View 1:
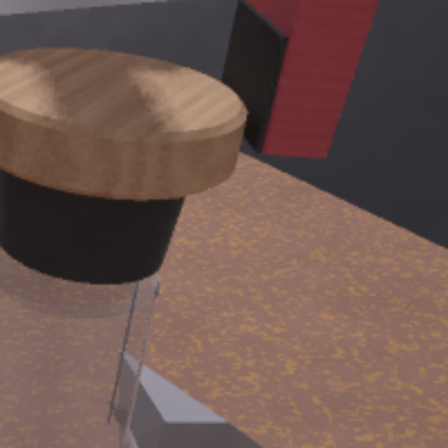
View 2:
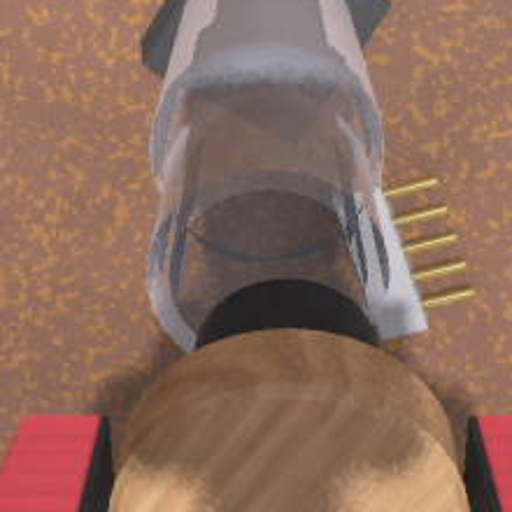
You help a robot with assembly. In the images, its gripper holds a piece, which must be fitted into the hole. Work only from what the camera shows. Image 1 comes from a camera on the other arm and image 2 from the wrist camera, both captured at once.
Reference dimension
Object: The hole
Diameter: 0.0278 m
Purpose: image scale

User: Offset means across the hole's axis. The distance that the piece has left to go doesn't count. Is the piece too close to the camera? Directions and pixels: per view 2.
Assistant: No.
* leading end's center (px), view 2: [286, 356]
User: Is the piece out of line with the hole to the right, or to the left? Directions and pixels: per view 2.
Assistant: right
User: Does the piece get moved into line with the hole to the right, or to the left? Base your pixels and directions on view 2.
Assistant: left
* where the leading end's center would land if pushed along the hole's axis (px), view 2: [285, 319]
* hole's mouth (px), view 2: [268, 278]
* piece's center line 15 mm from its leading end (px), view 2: [287, 452]
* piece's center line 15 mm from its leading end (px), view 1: [94, 153]
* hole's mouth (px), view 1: [49, 265]
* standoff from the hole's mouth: 7 mm
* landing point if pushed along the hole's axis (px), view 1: [71, 286]
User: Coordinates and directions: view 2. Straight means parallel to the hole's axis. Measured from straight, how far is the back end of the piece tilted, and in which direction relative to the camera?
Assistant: 2°, away from the camera
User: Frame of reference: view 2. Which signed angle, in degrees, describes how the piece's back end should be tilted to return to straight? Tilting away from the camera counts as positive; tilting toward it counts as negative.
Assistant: -2°
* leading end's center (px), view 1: [78, 244]
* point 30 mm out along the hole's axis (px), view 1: [80, 87]
